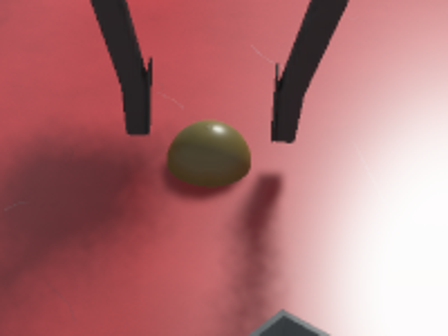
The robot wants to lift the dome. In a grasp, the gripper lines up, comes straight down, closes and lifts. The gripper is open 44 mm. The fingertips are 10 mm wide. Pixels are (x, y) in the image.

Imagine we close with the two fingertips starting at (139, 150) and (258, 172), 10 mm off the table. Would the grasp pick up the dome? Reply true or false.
false
